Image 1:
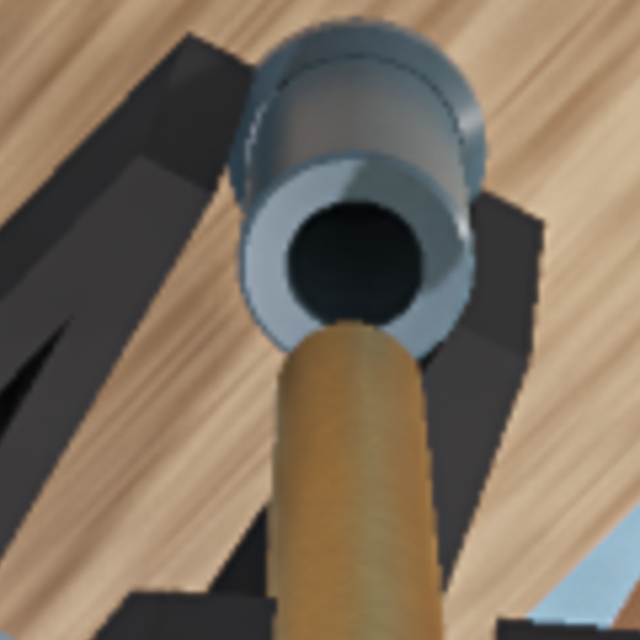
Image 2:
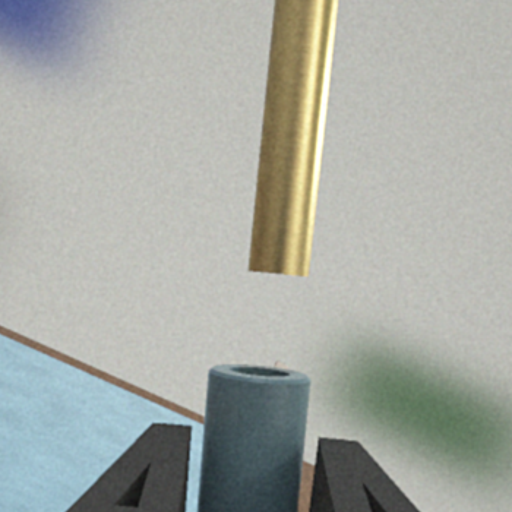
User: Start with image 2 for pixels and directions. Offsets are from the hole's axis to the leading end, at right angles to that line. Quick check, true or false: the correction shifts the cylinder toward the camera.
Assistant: False
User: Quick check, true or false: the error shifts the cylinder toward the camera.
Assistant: True
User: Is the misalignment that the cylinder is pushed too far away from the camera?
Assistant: No
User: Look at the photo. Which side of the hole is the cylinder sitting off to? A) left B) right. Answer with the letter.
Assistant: B
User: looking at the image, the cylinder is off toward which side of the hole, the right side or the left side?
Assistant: the right side
